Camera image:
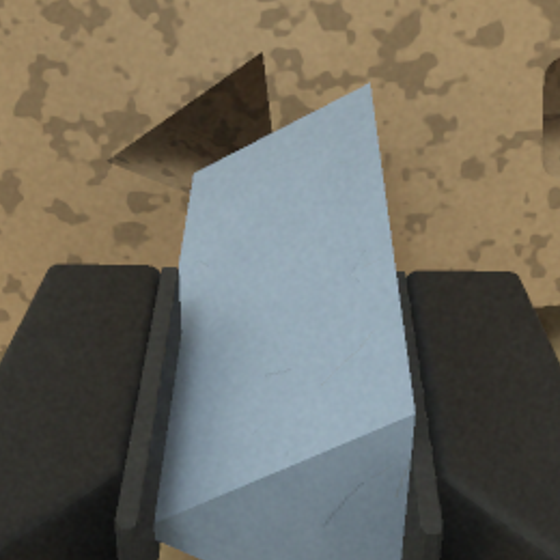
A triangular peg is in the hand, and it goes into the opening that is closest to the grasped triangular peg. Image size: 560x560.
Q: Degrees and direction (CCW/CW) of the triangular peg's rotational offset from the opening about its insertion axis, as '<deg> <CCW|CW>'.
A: 7 CW
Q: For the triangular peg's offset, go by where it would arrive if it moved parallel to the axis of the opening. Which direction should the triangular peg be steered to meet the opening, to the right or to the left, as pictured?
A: It should be steered to the left.
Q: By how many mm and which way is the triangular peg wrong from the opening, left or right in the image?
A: 9 mm right
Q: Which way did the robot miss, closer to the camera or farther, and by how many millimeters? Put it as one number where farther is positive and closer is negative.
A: -2 mm
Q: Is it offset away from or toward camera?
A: Toward
